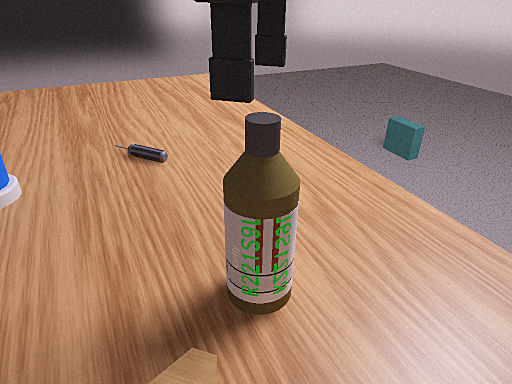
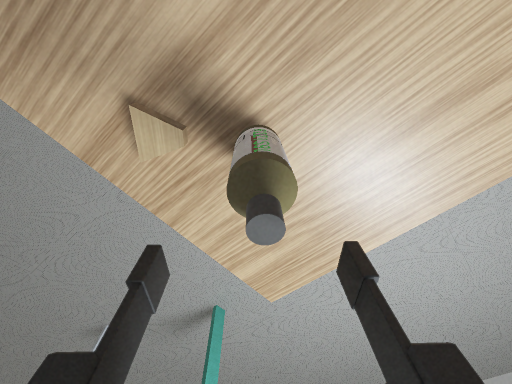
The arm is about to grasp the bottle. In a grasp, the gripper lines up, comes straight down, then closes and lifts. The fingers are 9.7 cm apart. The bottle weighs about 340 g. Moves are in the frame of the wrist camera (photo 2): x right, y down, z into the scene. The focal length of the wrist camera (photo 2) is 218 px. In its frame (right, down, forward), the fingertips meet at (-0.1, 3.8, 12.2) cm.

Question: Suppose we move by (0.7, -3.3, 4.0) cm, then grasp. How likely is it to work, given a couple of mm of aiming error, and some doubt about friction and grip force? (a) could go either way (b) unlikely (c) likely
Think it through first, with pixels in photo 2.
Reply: Open fingertips: (198, 198) and (328, 196)
Their height above the table: 15.9 cm
Way in: clear.
The fingers overlap it by 2.1 cm from their tips.
Width at the pads: 2.6 cm
Once gripped, the pads press on it about 15° from head-on.
Weight: about 340 g
Center of mass: (260, 169), 1.0 cm horizontally from the middle of where it's gripped
The pads can hold that.
Answer: c

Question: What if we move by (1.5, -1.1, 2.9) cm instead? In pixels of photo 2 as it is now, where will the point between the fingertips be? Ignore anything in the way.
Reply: (275, 229)

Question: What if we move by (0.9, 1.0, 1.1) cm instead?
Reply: (268, 269)

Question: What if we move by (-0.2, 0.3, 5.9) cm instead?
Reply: (252, 240)

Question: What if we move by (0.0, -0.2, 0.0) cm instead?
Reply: (253, 255)
